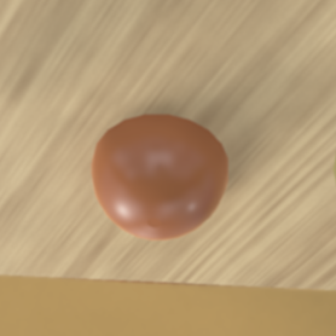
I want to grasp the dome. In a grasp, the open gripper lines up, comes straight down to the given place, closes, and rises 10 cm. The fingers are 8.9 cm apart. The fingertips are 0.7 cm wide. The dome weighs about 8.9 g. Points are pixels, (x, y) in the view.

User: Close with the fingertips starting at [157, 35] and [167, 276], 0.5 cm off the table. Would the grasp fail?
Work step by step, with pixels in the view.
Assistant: Way in: clear.
The fingers overlap it by 1.4 cm from their tips.
Width at the pads: 3.6 cm
Once gripped, the pads press on it about 15° from head-on.
Weight: about 8.9 g
Center of mass: [158, 186], 0.1 cm horizontally from the middle of where it's gripped
The pads can hold that.
Answer: No.
